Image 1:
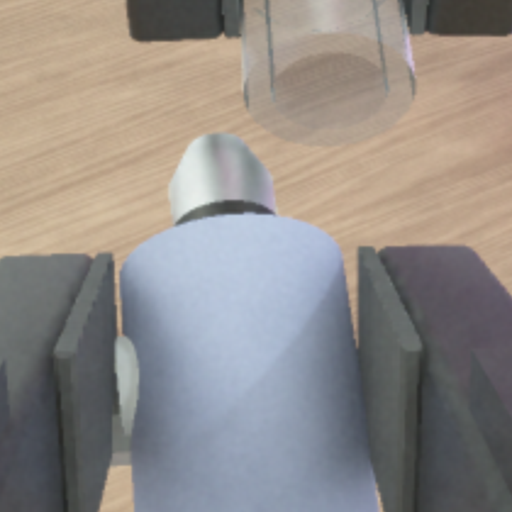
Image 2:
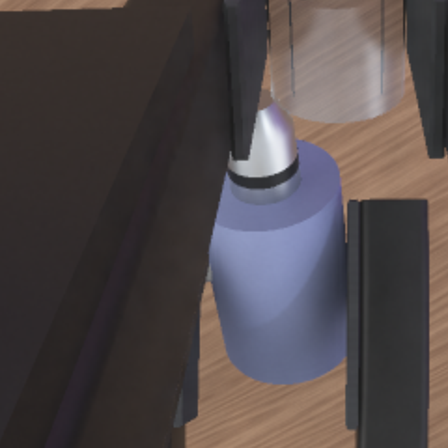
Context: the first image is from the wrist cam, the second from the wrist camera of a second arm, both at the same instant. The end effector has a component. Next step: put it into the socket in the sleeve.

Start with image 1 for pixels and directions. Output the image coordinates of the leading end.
(216, 150)
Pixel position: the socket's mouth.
(330, 92)
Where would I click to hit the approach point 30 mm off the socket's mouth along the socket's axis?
(351, 329)
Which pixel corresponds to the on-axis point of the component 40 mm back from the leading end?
(254, 496)
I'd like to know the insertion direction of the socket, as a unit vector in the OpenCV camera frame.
[0.05, -0.90, 0.43]
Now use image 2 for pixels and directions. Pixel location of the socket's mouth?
(337, 88)
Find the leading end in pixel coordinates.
(252, 99)
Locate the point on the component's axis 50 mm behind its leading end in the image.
(288, 331)
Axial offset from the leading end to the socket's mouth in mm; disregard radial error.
4.2 mm
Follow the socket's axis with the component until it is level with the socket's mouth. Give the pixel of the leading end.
(250, 75)
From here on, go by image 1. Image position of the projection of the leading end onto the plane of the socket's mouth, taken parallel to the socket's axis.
(215, 121)
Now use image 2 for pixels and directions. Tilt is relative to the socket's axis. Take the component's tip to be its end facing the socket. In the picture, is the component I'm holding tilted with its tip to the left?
Yes
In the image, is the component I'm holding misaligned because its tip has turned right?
No
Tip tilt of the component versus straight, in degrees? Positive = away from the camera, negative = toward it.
-4°
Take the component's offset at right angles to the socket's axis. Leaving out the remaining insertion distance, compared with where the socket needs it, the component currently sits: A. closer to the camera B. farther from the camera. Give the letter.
B
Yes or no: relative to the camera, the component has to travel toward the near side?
Yes
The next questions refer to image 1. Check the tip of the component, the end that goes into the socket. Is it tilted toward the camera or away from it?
Toward the camera
